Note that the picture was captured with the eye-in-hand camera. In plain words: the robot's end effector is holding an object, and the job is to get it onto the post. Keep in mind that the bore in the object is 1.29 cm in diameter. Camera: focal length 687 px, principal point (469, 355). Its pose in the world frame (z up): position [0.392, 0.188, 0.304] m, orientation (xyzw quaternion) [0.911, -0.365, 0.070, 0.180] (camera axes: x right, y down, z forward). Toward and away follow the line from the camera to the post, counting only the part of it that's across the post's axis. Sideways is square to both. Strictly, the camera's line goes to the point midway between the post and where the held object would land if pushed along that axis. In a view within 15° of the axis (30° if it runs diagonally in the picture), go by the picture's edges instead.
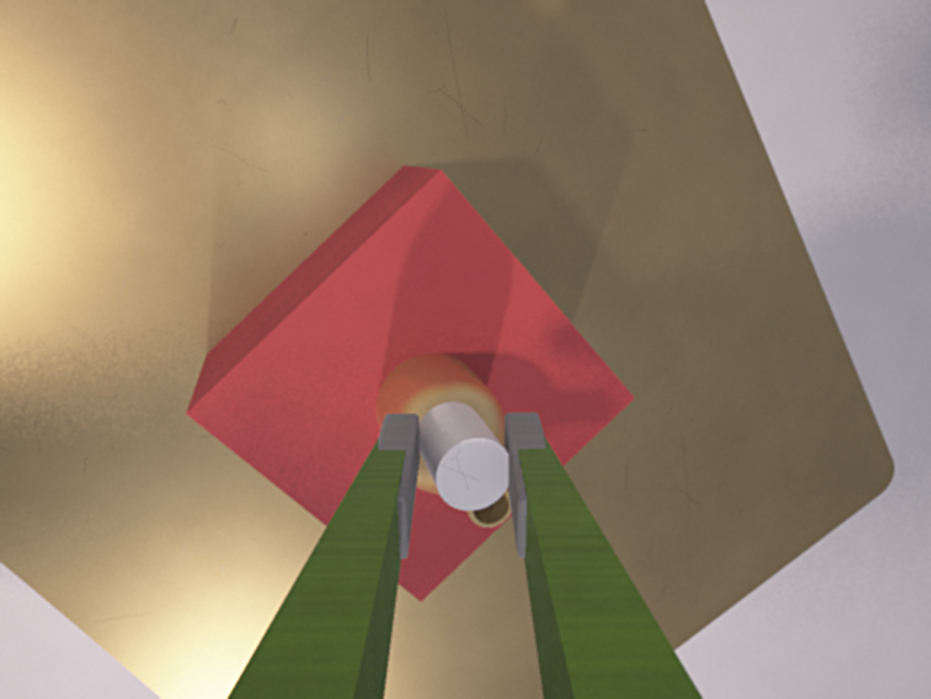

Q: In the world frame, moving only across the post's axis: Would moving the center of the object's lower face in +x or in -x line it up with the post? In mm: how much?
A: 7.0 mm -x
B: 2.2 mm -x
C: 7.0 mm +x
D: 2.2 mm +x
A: A
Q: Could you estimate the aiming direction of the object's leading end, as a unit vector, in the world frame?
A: [0.00, 0.00, -1.00]
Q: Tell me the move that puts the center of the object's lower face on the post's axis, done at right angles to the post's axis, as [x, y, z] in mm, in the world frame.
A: [-7.0, -26.9, 0.0]
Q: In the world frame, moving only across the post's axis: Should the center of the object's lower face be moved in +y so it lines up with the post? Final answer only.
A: No
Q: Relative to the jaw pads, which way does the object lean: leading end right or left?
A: Left
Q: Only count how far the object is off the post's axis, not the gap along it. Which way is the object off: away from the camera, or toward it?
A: toward
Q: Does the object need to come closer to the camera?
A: No.
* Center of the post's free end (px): (491, 506)
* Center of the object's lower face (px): (449, 434)
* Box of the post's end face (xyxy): [468, 485, 513, 527]
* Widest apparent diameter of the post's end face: 47 px
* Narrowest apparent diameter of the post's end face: 39 px
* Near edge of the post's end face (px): (480, 489)
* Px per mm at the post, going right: 3.8
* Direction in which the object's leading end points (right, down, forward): [-0.26, -0.28, 0.92]
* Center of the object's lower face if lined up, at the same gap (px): (499, 520)
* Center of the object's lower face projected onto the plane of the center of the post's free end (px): (443, 423)
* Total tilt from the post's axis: 0.1 deg
